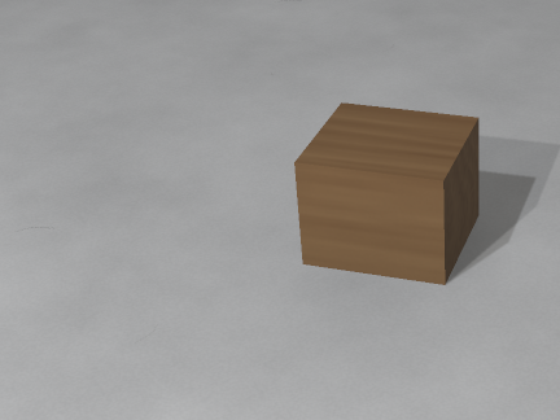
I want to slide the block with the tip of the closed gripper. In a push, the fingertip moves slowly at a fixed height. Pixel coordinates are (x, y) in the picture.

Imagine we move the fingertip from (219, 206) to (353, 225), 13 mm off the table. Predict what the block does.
It slides, and turns counterclockwise by about 35° (seen from above).
